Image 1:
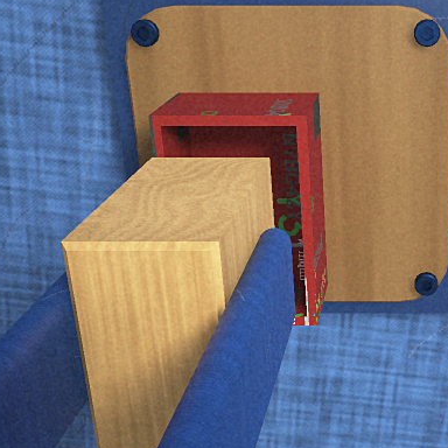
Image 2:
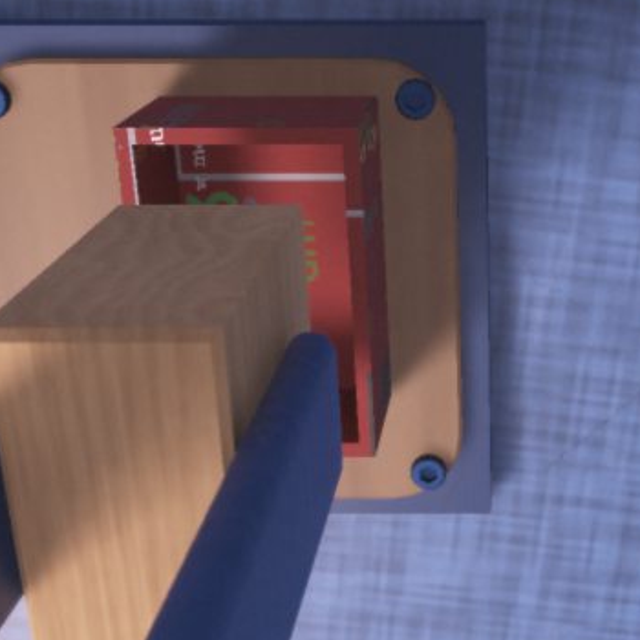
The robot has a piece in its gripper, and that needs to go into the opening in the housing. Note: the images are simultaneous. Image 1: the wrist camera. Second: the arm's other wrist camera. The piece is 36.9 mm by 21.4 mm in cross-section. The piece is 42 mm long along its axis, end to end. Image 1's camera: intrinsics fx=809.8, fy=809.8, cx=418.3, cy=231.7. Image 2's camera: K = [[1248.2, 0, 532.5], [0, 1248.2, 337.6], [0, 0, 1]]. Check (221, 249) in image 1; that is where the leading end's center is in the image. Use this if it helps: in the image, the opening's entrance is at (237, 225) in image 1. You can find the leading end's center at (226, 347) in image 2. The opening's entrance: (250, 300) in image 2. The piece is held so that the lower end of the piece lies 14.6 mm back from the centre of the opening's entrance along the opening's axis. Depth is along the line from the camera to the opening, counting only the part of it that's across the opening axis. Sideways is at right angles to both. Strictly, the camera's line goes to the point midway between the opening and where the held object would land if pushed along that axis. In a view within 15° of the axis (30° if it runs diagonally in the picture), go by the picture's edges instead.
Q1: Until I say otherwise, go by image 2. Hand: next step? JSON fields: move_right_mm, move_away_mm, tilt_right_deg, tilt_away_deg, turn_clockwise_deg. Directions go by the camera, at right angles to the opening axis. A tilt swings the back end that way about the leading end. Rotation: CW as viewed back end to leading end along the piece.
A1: {"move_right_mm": -0.5, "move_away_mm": -0.7, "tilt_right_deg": 0, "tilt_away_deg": 0, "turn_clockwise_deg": 0}
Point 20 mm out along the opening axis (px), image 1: (214, 264)
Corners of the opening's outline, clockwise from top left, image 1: (160, 126), (296, 126), (307, 316), (183, 316)
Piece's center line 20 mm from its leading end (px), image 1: (194, 295)
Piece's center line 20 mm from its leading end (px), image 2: (184, 416)
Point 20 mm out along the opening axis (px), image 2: (215, 358)
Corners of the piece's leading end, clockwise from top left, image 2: (130, 210), (295, 210), (314, 473), (162, 473)
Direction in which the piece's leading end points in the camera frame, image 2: [0.00, -0.37, 0.93]
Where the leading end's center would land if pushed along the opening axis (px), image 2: (251, 306)
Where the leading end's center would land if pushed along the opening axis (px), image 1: (237, 222)
